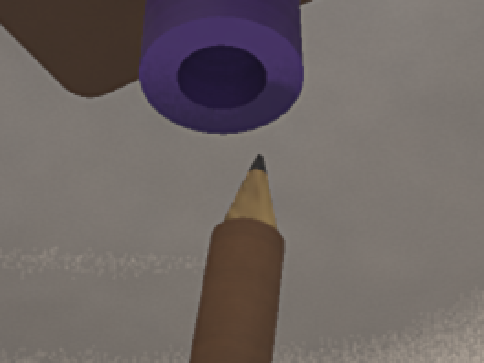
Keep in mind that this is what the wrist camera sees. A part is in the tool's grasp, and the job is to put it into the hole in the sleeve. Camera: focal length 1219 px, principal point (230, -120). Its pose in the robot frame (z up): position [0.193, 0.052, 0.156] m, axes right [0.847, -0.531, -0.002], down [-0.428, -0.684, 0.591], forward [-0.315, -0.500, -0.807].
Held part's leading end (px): (260, 156)
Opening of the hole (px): (221, 78)
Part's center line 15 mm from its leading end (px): (245, 258)
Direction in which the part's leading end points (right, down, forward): [0.13, -0.58, 0.80]
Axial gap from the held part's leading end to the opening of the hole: 14.6 mm
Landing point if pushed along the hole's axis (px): (258, 71)
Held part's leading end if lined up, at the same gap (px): (220, 163)
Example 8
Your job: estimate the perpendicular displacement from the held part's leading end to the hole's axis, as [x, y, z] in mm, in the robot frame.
[-4.7, 1.5, 0.0]
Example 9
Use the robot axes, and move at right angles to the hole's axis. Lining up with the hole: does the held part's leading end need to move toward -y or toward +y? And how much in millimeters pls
1.5 mm +y
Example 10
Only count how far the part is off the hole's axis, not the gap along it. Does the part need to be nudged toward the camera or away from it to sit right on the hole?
Away from it
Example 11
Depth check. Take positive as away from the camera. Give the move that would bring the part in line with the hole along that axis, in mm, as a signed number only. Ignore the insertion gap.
+1.2
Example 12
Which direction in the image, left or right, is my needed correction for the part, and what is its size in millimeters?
Left, 4.8 mm
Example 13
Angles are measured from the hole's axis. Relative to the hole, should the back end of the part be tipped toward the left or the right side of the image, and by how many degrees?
Toward the right side, 7 degrees
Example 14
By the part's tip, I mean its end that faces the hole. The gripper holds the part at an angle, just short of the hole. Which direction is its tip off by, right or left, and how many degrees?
Right, 7 degrees
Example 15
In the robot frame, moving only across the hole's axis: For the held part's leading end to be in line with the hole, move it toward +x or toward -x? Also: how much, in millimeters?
4.7 mm -x
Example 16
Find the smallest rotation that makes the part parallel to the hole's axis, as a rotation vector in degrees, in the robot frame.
[4, 6, 0]
